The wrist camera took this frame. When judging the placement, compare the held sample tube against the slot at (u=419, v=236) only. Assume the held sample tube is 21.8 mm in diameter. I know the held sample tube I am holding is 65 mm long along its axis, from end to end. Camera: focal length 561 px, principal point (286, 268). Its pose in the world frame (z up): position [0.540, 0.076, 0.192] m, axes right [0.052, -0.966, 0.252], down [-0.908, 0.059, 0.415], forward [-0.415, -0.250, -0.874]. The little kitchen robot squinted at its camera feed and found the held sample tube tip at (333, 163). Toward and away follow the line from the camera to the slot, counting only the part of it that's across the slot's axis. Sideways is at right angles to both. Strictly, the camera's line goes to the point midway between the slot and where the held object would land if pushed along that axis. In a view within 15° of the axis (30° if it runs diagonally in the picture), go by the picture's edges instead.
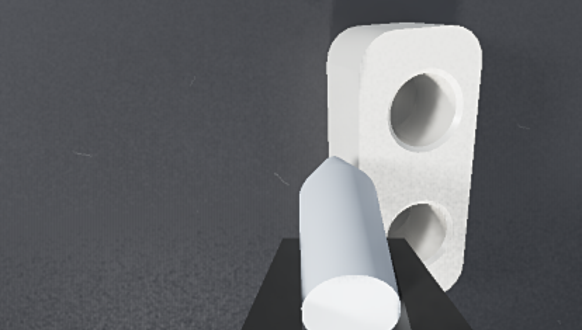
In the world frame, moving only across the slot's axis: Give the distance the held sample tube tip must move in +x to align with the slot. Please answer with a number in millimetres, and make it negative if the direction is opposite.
-26.0
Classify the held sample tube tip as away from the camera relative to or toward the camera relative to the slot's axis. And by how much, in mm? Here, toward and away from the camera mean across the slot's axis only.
toward, 42.7 mm
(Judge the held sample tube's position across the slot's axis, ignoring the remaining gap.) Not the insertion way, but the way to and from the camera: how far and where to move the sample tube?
42.7 mm farther from the camera
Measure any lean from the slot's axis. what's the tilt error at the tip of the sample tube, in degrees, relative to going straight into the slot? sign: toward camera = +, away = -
-2°
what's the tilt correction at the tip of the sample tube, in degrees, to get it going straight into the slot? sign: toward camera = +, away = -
+2°
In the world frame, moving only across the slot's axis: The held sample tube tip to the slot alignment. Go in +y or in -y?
-y
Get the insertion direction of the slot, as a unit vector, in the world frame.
[0.00, 0.00, -1.00]
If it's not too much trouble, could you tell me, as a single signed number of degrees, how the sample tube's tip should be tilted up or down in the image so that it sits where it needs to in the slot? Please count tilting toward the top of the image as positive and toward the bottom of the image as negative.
-21°
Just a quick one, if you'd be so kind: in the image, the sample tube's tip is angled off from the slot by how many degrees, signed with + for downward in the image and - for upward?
-21°
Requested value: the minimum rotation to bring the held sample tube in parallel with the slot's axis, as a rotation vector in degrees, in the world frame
[14, 16, 0]
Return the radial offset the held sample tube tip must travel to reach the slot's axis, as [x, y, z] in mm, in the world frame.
[-26.0, -33.8, 0.0]
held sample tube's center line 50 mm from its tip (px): (345, 268)
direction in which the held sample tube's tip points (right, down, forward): [0.01, -0.64, 0.76]
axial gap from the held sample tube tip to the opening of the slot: 1.1 mm
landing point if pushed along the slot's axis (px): (332, 163)
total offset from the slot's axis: 42.7 mm
